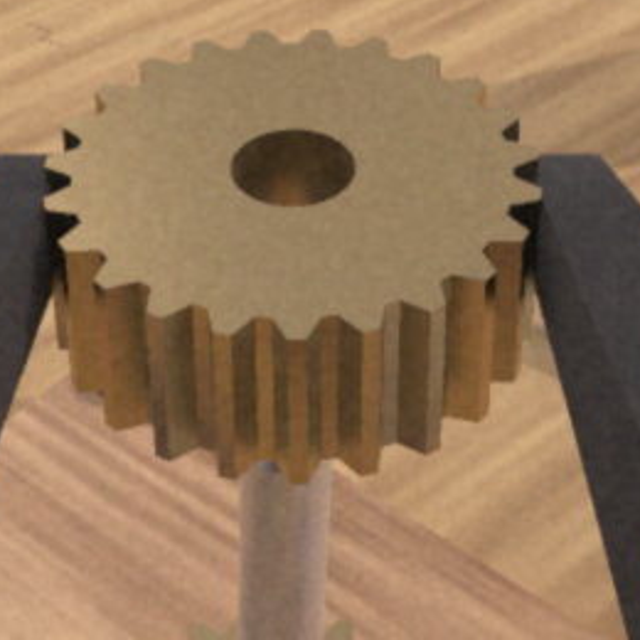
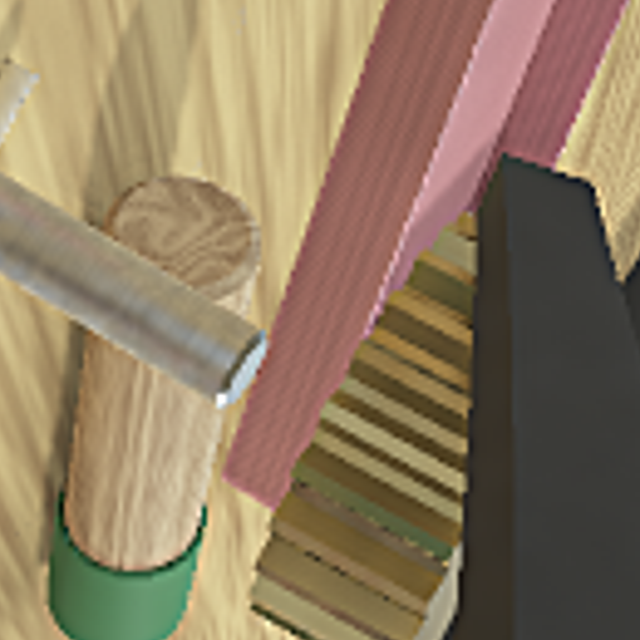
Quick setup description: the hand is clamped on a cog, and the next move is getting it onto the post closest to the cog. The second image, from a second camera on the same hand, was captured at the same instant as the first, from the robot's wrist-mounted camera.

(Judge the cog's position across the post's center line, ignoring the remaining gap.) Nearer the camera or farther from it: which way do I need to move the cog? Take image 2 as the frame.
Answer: Nearer the camera.
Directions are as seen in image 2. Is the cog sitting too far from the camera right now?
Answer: Yes
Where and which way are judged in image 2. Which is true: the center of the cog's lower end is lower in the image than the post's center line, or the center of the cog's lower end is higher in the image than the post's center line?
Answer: Higher
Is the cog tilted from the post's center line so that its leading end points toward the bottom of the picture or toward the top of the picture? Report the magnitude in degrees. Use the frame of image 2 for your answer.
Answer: Down, 2°
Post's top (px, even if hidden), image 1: (287, 432)
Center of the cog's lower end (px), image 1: (294, 304)
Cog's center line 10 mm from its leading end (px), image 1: (293, 185)
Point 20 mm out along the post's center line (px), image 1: (295, 201)
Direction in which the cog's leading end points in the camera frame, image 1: [0.00, 0.86, 0.50]
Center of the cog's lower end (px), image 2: (364, 410)
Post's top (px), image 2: (246, 372)
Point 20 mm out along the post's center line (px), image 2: (494, 523)
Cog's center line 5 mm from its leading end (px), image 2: (426, 444)
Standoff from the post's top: 7.9 mm
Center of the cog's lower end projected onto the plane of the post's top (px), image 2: (269, 353)
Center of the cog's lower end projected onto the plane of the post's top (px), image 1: (291, 390)
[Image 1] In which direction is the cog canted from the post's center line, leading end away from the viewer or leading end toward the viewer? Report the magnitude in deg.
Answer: Toward, 1°
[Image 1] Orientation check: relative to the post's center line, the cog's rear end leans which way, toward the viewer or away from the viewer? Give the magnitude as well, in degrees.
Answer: Away, 1°
